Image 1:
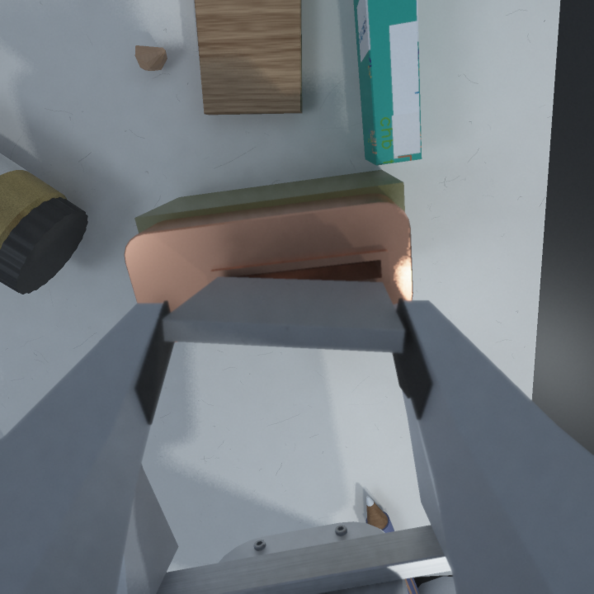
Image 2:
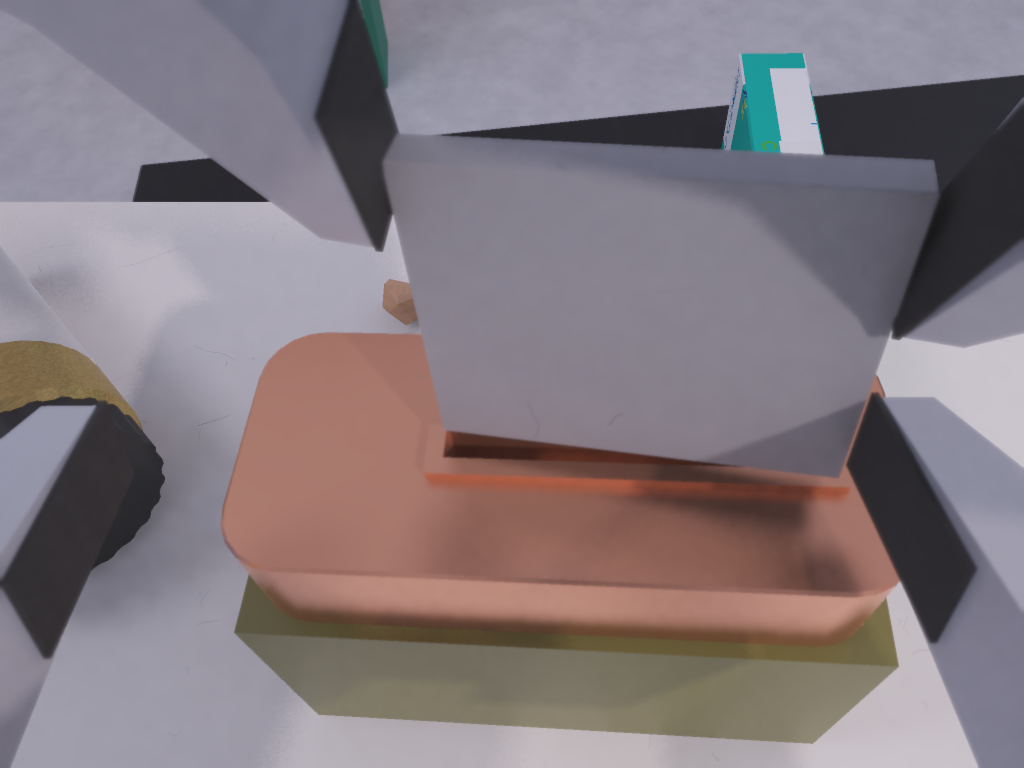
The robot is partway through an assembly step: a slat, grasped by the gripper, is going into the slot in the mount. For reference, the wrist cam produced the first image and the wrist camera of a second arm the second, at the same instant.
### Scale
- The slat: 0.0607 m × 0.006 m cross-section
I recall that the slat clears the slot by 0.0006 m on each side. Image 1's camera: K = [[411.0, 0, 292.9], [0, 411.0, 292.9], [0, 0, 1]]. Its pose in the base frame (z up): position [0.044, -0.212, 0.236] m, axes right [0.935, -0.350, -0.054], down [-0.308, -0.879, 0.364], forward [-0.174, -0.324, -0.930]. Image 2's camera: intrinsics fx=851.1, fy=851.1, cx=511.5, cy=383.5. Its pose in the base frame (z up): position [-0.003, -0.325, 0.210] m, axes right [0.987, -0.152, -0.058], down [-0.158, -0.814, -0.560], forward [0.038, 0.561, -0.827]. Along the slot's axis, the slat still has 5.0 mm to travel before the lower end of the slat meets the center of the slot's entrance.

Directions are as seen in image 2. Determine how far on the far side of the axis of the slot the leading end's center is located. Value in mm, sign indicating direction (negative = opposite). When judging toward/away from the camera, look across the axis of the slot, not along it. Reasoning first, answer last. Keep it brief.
Image 2: leading end at (634, 438), slot at (633, 444)
Image 1: leading end at (298, 287), slot at (298, 278)
Let g be the gap along the axis, d the offset away from image 2's camera, and s the offset to the right in image 2
s ≈ 0.0 mm
In image 2 it looks 0.9 mm out along the axis: 0.5 g + 0.86 d = 0.9
In image 1 it looks 3.4 mm out along the axis: 0.33 g - 0.94 d - 0.13 s = 3.4
Solving: g = 5.0 mm, d = -1.9 mm
Final answer: -1.9
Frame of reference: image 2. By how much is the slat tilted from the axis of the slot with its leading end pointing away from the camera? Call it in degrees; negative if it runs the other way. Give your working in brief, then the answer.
If it were straight, the slat would be seen about 31° from end-on
It's seen about 37° from end-on
Its tail end leans 37 - 31 = 6° farther from the camera, so its leading end points closer to the camera
Final answer: -6
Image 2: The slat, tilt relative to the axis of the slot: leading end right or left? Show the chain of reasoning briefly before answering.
Leading end at (634, 438)
50 mm back along its center line: (644, 169)
If it were straight, that would be at (662, 204)
The difference has a component of 22.4 px left
At about 9.14 px/mm, that's 22.4 / 9.14 = 2.5 mm
Its tail end leans asin(2.5 / 50) = 3° that way, so its leading end points right
Final answer: Right
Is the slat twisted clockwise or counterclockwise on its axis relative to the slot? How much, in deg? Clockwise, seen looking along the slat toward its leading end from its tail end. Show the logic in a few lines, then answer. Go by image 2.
Across its leading end, its midline runs from (448, 416) to (837, 462)
Matched to the slot, that would run from (443, 436) to (835, 440)
So it's rolled about 8° clockwise
Final answer: 8° clockwise
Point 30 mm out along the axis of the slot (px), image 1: (295, 309)
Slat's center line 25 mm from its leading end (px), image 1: (291, 306)
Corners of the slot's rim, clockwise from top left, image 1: (217, 278), (380, 259), (382, 277), (221, 295)
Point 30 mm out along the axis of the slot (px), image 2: (646, 331)
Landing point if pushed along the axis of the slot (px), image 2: (632, 454)
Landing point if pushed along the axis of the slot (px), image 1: (299, 282)
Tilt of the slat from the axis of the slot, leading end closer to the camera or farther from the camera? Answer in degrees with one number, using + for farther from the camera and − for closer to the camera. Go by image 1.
6
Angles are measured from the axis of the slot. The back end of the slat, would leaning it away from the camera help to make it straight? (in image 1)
Yes
